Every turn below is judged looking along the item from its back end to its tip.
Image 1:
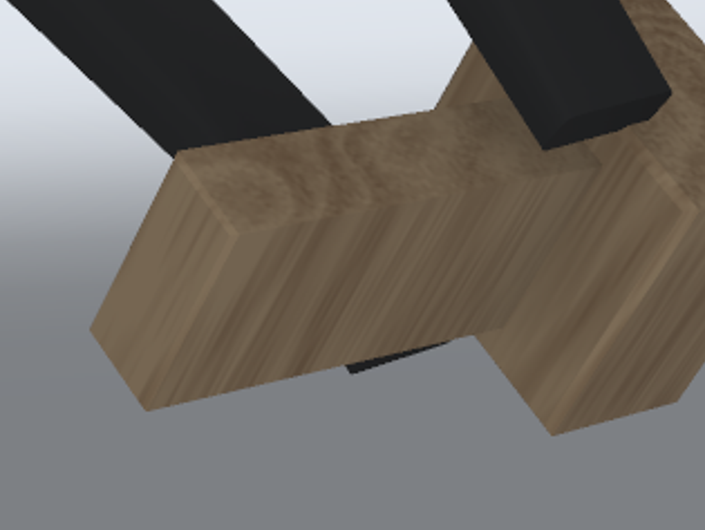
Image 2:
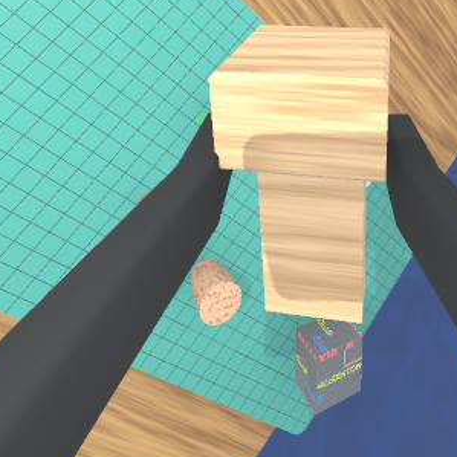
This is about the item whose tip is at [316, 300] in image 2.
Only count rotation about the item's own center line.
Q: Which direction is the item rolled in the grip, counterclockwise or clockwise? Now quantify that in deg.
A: Clockwise, 10°
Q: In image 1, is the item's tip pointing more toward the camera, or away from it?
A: Toward
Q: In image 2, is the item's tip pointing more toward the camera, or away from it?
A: Away
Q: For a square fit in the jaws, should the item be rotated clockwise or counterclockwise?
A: Counterclockwise
